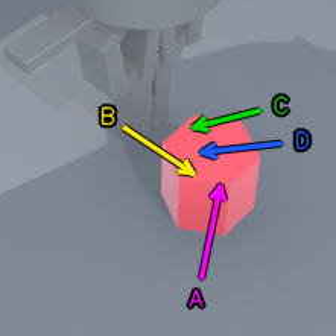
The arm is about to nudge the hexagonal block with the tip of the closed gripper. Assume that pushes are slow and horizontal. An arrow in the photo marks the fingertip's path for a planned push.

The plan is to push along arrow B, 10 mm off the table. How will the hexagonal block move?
It slides along with almost no turn.

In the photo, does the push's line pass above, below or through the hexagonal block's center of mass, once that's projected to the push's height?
Through it

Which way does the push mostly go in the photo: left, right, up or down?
right

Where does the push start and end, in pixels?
From (124, 127) to (192, 173)
